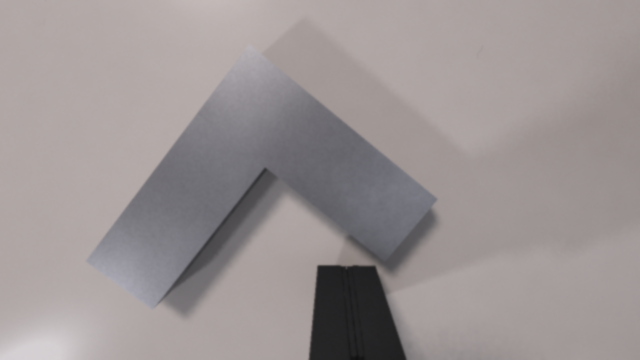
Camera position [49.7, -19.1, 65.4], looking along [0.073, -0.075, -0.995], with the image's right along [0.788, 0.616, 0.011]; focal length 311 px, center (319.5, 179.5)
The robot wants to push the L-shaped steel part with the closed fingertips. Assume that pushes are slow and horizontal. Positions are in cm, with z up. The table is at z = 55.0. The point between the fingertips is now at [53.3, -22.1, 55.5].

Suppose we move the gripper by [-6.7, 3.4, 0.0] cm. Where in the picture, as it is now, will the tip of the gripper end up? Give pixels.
[245, 74]

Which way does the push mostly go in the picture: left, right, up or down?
up

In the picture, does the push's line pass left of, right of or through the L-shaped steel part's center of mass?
Right of it

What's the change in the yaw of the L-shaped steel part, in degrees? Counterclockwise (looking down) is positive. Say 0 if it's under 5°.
41
